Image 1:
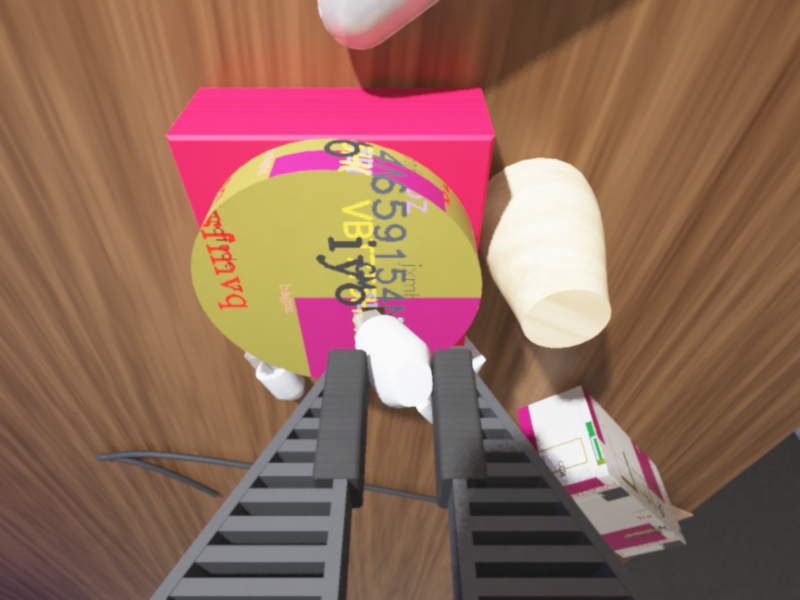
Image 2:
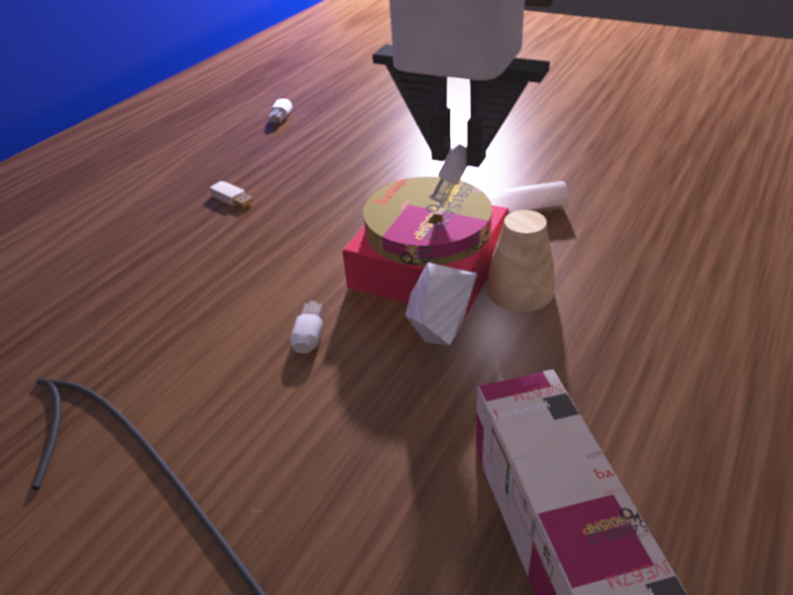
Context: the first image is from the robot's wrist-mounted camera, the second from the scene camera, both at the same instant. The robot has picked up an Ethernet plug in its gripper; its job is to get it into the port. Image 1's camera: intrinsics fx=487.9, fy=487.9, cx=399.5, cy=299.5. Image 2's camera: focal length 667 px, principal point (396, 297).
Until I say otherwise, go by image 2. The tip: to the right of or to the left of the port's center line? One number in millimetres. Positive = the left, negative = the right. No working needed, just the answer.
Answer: -1.4
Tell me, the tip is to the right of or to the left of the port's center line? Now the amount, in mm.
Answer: right, 1.4 mm
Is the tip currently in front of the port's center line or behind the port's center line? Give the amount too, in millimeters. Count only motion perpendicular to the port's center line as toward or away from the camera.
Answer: behind, 7.0 mm
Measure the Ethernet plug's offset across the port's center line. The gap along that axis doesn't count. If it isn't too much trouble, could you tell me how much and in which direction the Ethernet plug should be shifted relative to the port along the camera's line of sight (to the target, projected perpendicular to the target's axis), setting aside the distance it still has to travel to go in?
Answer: 7.0 mm toward the camera
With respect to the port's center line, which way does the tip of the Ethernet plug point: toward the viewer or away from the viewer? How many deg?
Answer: toward, 20°
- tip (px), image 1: (366, 329)
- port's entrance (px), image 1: (373, 320)
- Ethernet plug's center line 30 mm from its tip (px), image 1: (399, 367)
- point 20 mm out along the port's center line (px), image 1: (371, 369)
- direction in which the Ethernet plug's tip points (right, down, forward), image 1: [-0.33, -0.25, 0.91]
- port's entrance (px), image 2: (435, 218)
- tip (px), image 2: (437, 199)
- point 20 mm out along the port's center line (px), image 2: (434, 192)
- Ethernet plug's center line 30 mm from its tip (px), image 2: (458, 159)
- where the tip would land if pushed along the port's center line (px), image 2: (437, 213)
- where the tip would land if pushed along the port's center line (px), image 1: (368, 305)
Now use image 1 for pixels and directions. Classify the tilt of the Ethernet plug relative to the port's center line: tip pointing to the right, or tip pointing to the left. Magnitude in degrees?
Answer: left, 17°
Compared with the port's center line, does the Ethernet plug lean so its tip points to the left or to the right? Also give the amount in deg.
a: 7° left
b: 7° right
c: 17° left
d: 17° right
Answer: c
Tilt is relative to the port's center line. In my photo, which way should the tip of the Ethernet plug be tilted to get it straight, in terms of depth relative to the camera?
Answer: Toward the camera
